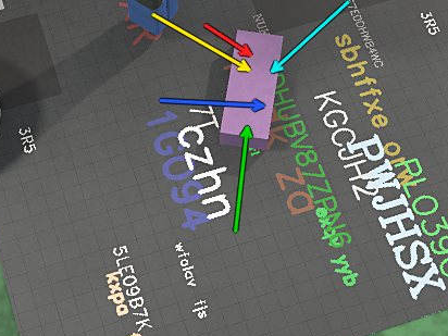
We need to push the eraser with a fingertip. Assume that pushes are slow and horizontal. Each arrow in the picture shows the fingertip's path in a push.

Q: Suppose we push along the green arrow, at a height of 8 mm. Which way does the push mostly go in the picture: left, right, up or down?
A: up

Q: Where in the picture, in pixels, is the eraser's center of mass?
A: (251, 89)

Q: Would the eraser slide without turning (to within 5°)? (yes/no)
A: yes
